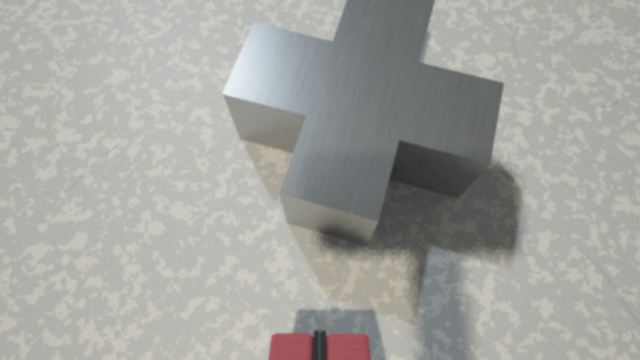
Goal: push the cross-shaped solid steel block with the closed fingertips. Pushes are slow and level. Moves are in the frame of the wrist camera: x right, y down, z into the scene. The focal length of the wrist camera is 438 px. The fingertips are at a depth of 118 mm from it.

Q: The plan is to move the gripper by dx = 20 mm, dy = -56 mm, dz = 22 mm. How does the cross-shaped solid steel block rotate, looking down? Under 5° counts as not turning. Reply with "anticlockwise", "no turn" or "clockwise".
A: anticlockwise
